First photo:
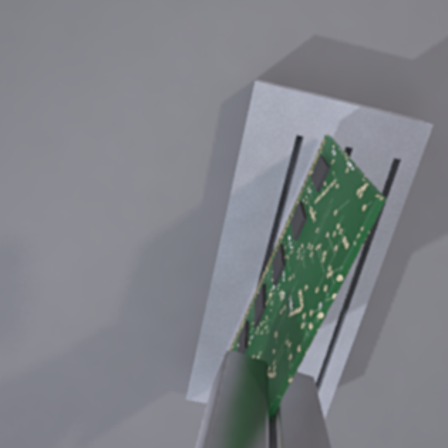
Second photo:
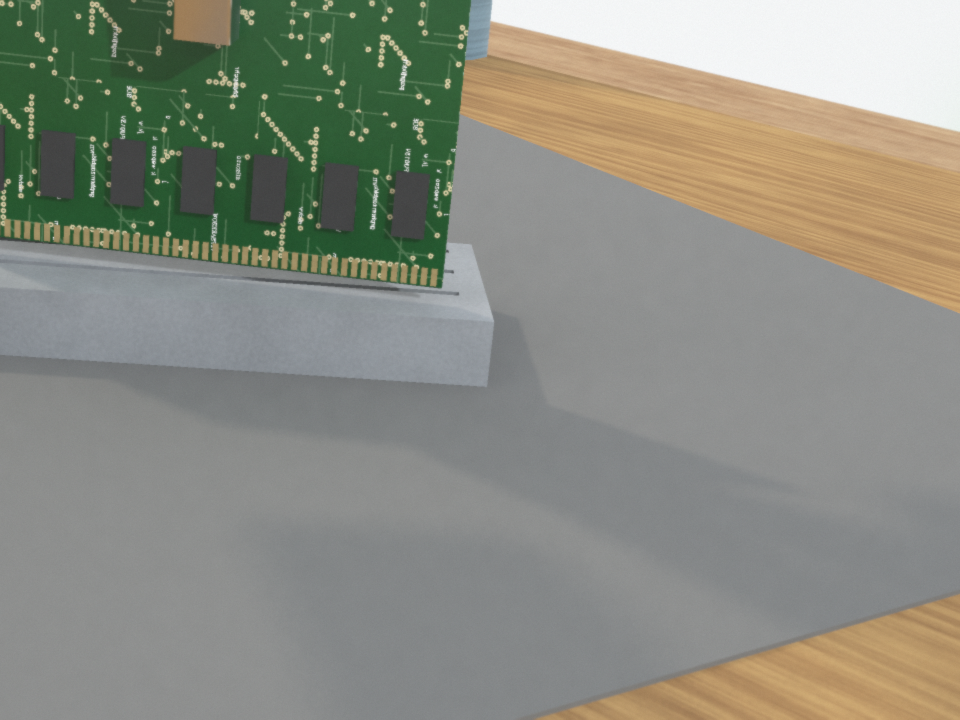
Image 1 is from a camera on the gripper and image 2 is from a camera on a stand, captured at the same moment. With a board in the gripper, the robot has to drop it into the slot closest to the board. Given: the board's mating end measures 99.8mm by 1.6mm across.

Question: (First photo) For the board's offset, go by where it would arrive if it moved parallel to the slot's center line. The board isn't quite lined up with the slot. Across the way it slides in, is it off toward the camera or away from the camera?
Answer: toward
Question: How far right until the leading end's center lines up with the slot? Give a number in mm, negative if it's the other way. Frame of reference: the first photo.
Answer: -0.8
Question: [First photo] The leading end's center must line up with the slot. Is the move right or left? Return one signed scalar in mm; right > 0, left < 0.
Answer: -0.8
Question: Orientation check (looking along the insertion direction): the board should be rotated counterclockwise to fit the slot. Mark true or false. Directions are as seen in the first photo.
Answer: True
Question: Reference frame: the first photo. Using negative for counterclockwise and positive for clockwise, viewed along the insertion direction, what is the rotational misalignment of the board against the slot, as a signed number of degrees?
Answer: +8°
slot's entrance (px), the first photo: (261, 281)
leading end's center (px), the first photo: (264, 277)
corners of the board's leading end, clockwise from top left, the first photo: (321, 141), (326, 143), (218, 385), (214, 384)
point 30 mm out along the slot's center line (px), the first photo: (261, 337)
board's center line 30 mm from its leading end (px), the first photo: (264, 335)
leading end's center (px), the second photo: (195, 259)
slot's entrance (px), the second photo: (211, 276)
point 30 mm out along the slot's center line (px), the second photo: (220, 130)
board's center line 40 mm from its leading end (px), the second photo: (205, 61)
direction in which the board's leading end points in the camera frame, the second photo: [-0.10, 0.94, 0.33]
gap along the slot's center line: 3.3 mm
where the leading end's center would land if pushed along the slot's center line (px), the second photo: (194, 274)
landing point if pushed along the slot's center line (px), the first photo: (264, 272)
